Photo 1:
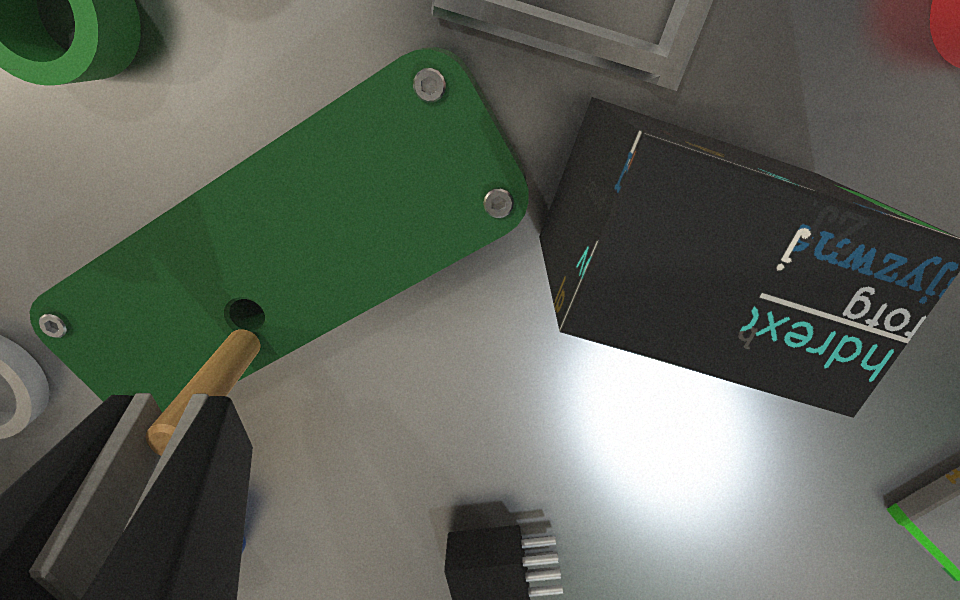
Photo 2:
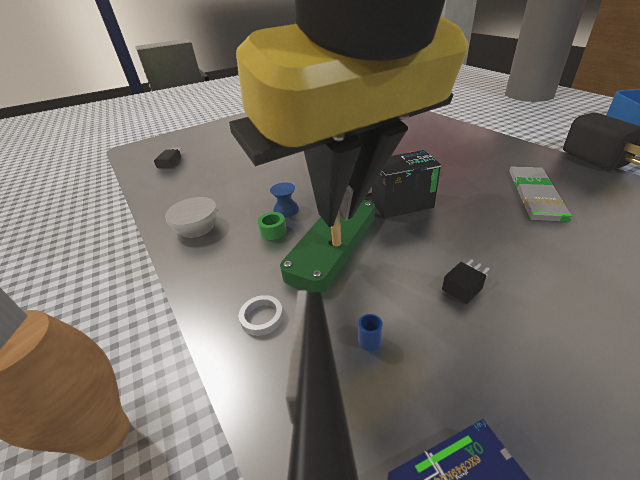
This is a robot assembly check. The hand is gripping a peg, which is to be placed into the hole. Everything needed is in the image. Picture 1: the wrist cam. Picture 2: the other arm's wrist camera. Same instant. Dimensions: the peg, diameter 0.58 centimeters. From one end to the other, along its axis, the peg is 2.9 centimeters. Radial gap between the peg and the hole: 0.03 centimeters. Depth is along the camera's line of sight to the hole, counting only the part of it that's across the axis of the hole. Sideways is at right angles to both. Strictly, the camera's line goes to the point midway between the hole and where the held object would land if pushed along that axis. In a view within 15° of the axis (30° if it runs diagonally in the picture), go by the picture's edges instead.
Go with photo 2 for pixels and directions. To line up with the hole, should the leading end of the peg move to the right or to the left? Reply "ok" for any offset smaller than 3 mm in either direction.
ok
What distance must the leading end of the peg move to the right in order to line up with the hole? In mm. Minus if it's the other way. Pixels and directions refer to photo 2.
-2.0
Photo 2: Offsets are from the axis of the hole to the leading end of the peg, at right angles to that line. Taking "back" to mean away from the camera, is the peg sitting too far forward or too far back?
too far forward
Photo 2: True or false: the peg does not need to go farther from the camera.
False
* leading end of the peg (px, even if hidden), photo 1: [245, 341]
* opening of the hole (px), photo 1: [245, 316]
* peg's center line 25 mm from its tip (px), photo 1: [177, 427]
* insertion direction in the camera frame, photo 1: [0.02, -0.42, 0.91]
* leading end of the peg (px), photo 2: [336, 244]
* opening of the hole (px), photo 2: [333, 242]
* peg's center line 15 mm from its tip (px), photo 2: [335, 225]
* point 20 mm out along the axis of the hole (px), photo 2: [331, 217]
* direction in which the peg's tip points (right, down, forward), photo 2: [0.07, 0.79, 0.62]
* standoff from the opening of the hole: 1.1 mm
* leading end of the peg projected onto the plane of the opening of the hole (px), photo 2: [337, 245]
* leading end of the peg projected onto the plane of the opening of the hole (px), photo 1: [248, 338]
